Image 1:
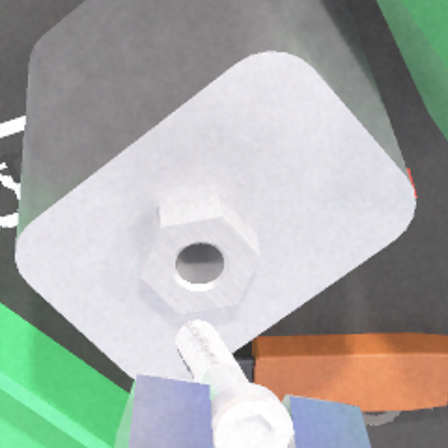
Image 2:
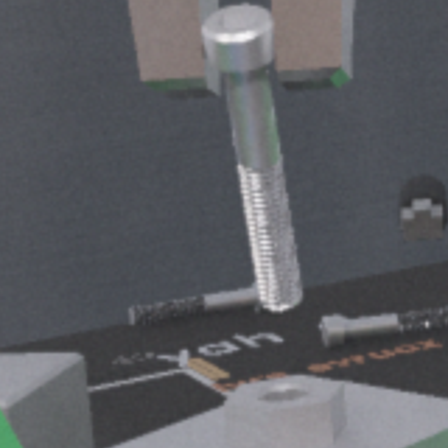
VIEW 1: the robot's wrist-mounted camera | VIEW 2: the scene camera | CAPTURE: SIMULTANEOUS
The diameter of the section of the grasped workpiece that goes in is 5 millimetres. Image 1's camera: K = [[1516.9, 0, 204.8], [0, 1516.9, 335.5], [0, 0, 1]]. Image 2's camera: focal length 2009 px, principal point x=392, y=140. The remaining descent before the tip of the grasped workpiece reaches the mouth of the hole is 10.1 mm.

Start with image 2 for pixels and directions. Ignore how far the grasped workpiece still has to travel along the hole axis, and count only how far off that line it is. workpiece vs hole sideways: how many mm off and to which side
0.7 mm, right
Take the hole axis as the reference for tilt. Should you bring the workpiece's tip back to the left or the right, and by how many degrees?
The left, 3°
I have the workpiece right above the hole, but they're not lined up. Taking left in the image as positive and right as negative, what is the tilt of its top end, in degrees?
3°
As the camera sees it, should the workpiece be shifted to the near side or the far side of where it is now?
the near side
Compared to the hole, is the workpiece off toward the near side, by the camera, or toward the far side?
Toward the far side, 3.6 mm.
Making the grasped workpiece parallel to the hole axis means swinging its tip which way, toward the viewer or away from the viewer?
toward
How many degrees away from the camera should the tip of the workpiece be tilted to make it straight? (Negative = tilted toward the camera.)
-22°
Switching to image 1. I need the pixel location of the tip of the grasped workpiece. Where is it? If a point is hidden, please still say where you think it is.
x=196, y=341
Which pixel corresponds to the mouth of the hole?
x=200, y=266
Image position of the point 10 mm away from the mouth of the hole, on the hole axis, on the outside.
x=205, y=314
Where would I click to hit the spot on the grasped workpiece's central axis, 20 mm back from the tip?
x=224, y=388
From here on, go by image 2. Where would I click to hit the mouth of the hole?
x=283, y=392
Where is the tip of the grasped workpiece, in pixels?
x=281, y=298
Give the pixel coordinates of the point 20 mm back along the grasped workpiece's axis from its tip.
x=257, y=150
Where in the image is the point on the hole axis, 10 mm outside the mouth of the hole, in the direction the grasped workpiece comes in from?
x=276, y=307
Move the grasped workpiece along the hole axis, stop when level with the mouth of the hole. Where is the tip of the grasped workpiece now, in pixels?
x=289, y=383
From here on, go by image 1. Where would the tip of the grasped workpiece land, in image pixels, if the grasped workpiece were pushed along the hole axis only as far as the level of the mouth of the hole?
x=192, y=291
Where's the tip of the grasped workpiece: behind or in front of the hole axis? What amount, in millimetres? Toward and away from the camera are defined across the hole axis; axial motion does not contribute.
behind, 3.4 mm
